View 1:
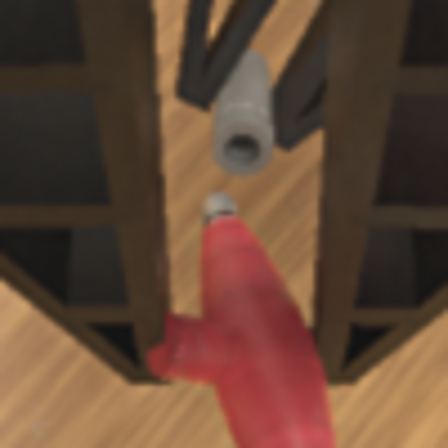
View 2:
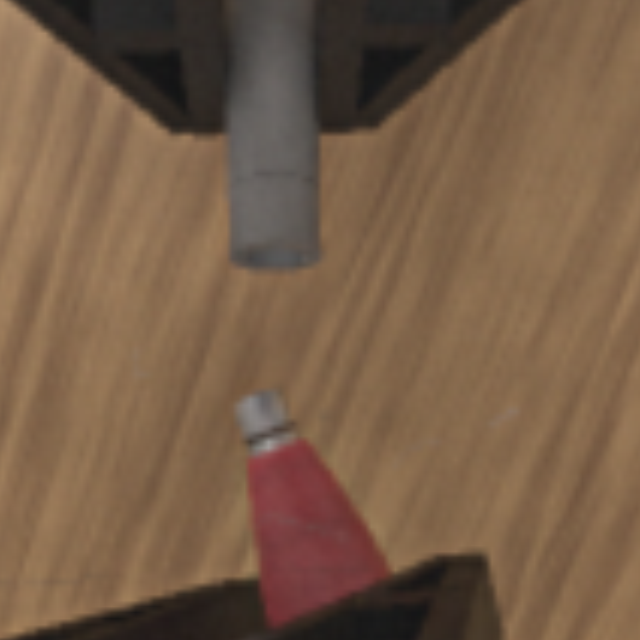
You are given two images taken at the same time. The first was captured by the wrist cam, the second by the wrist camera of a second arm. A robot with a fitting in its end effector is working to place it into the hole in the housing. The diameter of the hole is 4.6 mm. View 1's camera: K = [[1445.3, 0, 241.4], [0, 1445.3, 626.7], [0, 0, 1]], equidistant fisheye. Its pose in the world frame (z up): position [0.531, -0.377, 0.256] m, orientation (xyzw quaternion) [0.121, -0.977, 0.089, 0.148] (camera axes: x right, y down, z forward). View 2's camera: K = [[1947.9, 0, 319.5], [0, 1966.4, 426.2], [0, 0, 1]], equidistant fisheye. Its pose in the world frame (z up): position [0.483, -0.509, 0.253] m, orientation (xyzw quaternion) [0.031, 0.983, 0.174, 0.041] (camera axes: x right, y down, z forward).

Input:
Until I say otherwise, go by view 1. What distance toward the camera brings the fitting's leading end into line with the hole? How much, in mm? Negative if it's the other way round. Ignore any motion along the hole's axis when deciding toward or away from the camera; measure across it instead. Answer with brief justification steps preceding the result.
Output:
View 1: tip at (216, 205), hole at (242, 149)
View 2: tip at (256, 396), hole at (275, 257)
Let g be the gap along the axis, d the offset away from view 1's camera, and s the offset to the right in view 1
s ≈ -3.0 mm
In view 1 it looks 6.7 mm out along the axis: 0.45 g + 0.89 d + 0.02 s = 6.7
In view 2 it looks 11.1 mm out along the axis: 0.95 g + 0.28 d - 0.15 s = 11.1
Solving: g = 10.5 mm, d = 2.3 mm
Final answer: +2.3
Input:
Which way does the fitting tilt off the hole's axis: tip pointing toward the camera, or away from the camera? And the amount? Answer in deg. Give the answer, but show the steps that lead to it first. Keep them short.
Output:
If it were straight, the fitting would be seen about 29° from end-on
It's seen about 47° from end-on
Its back end leans 47 - 29 = 18° away from the camera, so its tip points toward the camera
Final answer: 18 deg toward
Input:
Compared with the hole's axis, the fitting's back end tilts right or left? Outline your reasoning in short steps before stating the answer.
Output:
Tip at (216, 205)
30 mm back along its center line: (275, 403)
If it were straight, that would be at (211, 348)
The difference has a component of 66.5 px right
At about 9.62 px/mm, that's 66.5 / 9.62 = 6.9 mm
Its back end leans asin(6.9 / 30) = 13° that way, so its tip points left
Final answer: right
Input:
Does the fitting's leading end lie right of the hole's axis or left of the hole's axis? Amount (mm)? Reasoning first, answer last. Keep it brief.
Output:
Tip at (216, 205), hole at (242, 149)
Gap along the axis ≈ 10.6 mm
Pushed straight in, it lands at (217, 164)
Its miss has a component of 24.4 px left
Scale that way ≈ 8.08 px/mm
Offset = 24.4 / 8.08 = 3.0 mm
Final answer: 3.0 mm left
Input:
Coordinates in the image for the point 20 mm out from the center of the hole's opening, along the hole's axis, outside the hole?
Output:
(242, 229)
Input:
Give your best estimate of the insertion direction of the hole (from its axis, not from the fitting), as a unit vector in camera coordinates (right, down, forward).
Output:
[0.00, -0.72, 0.70]
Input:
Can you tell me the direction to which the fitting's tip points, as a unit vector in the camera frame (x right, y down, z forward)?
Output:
[-0.22, -0.87, 0.44]
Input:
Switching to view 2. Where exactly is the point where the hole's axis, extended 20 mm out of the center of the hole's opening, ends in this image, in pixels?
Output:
(279, 503)
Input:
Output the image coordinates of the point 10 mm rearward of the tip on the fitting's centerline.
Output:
(300, 514)
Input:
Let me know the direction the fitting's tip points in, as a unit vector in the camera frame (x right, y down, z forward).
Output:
[-0.35, -0.93, 0.07]
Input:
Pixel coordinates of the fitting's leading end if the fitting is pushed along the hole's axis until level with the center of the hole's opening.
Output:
(254, 270)
